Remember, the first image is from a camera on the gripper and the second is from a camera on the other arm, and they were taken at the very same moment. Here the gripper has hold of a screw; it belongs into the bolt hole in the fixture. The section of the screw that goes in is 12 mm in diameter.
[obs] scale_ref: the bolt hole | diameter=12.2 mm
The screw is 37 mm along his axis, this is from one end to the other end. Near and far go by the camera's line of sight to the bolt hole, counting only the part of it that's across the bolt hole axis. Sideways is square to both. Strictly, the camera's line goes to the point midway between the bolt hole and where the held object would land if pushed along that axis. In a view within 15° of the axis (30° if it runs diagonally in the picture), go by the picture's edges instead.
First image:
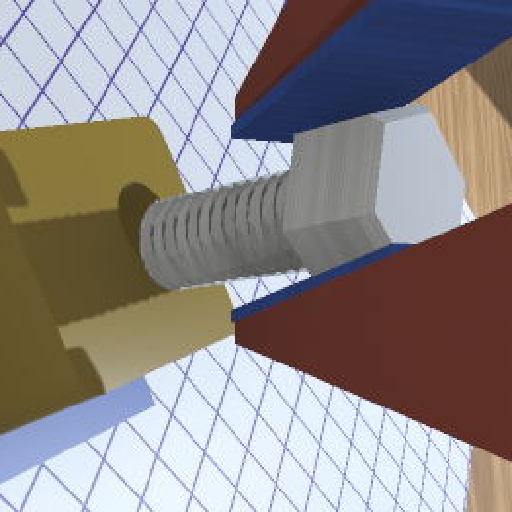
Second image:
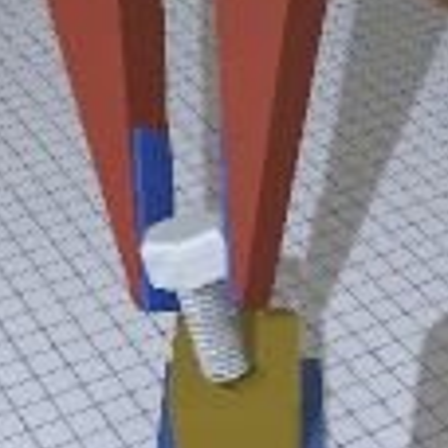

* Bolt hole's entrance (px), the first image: [149, 226]
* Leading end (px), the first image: [168, 245]
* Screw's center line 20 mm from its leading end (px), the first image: [292, 221]
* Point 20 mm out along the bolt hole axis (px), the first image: [278, 161]
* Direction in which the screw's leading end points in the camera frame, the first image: [-0.71, 0.00, 0.71]
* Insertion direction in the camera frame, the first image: [-0.77, 0.26, 0.59]
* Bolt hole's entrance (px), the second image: [240, 374]
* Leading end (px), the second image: [226, 369]
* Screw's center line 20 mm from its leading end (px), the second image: [203, 296]
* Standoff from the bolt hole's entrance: 1.7 mm
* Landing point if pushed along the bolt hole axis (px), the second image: [227, 374]
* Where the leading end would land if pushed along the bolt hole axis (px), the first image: [158, 250]

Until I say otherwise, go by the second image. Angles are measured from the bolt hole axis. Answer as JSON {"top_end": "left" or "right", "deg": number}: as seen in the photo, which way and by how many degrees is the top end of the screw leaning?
{"top_end": "left", "deg": 10.6}

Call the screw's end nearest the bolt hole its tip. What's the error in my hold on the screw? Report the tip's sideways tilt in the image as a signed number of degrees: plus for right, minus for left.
10.6°

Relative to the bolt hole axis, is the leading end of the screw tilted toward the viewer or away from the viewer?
Toward

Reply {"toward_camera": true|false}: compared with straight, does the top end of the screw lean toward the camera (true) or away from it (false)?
{"toward_camera": false}
